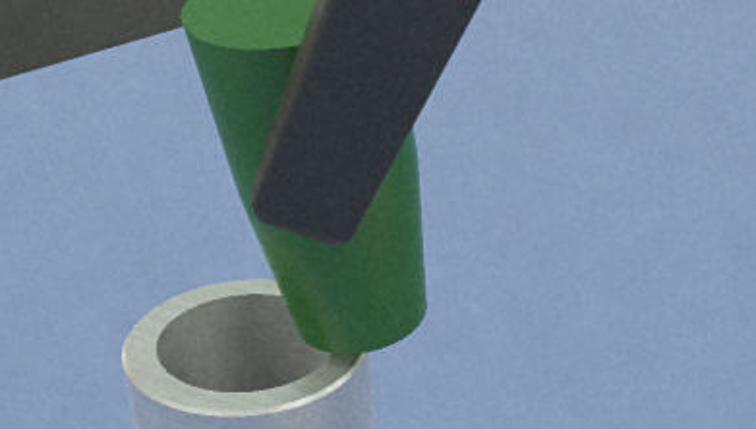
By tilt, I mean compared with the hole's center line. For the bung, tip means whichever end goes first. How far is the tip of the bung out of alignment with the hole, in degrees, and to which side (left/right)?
8 degrees, right
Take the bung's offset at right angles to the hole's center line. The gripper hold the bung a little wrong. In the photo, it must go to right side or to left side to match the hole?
Left side
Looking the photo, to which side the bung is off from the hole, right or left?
Right
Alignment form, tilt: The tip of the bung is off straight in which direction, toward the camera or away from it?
The tip is off straight by 2° away from the camera.
